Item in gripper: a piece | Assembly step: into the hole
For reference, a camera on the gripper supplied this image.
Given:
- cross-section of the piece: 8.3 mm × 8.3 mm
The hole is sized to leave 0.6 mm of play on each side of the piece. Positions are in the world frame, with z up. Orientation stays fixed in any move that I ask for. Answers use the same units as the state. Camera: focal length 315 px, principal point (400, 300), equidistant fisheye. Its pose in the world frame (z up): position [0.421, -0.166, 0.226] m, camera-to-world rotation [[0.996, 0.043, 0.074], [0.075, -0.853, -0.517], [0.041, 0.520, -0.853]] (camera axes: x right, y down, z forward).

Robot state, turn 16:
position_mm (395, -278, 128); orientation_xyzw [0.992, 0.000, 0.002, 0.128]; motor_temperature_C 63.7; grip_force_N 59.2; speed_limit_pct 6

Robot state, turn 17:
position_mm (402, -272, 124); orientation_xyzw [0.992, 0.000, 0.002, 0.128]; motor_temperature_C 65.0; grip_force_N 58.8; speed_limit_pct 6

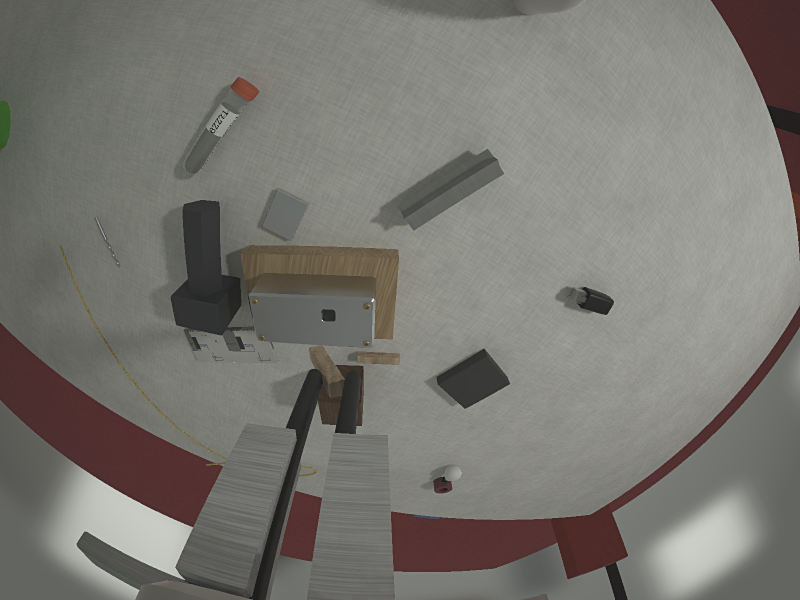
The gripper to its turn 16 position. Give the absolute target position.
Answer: (395, -278, 128)
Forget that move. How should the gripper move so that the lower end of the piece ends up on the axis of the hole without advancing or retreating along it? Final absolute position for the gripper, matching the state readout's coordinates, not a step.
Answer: (402, -276, 124)
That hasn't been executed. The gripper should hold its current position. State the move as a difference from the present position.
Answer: (0, 0, 0)
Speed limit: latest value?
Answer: 6%
